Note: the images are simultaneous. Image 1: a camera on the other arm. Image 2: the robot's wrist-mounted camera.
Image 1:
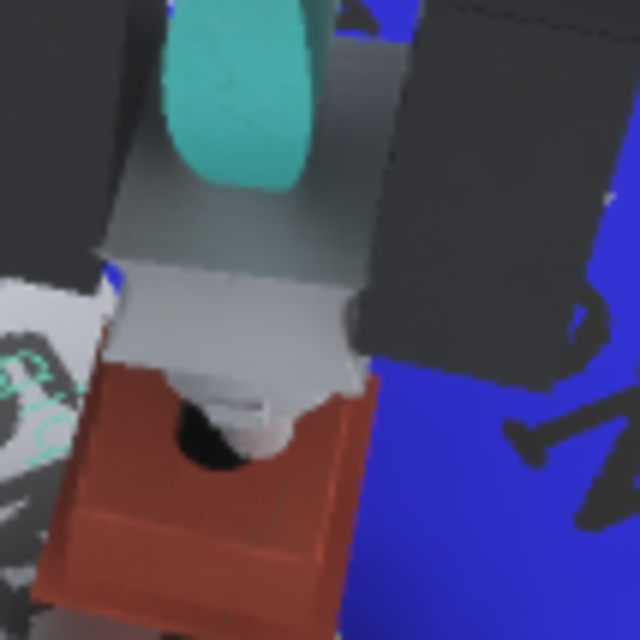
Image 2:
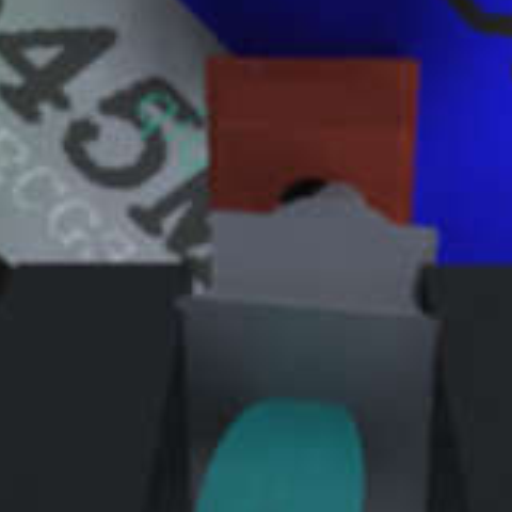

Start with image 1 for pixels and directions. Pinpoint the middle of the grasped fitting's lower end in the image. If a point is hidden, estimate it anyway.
(262, 412)
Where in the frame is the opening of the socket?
(222, 413)
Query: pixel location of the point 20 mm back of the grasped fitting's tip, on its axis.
(258, 217)
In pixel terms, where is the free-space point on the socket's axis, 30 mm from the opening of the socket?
(265, 135)
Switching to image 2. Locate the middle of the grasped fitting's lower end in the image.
(339, 220)
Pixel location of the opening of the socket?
(311, 221)
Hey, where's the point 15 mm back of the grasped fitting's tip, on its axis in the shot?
(322, 328)
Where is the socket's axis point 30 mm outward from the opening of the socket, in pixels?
(311, 505)
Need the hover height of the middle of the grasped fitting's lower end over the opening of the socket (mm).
1
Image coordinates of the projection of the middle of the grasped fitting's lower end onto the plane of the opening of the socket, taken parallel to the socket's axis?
(339, 217)
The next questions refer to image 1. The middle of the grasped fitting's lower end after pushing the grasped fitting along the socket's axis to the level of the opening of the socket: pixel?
(261, 416)
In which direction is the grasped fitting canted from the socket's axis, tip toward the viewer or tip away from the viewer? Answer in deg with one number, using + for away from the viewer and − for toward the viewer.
-3
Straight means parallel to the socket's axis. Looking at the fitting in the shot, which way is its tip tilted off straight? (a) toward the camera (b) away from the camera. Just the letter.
a
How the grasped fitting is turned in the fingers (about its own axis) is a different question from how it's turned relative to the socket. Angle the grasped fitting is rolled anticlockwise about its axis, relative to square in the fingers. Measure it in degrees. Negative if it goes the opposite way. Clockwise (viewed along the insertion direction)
0
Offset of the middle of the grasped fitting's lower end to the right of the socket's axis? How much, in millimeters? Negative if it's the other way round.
3
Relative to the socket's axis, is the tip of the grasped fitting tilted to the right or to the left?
Right
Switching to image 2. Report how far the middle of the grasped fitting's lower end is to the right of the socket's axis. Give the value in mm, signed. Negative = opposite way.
3
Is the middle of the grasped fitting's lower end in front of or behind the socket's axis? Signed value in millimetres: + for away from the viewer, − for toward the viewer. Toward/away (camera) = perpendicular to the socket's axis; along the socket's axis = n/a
0
